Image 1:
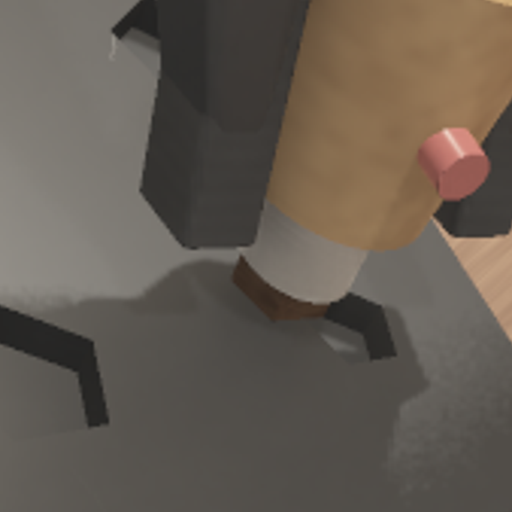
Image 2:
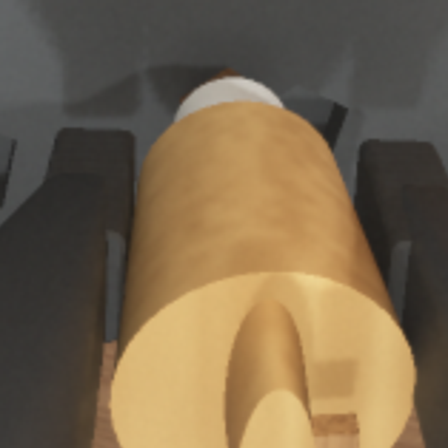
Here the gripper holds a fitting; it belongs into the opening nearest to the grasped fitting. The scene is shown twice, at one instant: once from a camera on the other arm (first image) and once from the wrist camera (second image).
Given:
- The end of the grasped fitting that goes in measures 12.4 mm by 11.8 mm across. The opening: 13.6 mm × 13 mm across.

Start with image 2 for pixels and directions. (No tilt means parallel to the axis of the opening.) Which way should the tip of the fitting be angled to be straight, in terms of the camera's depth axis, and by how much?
Toward the camera, 5°
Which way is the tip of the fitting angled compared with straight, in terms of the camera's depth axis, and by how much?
Away from the camera, 5°
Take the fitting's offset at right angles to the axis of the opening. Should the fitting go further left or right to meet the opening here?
right
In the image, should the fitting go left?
No
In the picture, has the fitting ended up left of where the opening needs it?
Yes
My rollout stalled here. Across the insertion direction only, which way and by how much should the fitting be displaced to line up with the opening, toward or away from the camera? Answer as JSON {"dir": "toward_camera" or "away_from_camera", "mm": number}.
{"dir": "away_from_camera", "mm": 6}
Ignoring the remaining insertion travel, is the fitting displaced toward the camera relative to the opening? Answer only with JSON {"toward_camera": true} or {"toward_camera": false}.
{"toward_camera": true}
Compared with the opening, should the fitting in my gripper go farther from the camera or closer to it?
It should go farther from the camera.
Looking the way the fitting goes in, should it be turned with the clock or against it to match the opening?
Against it
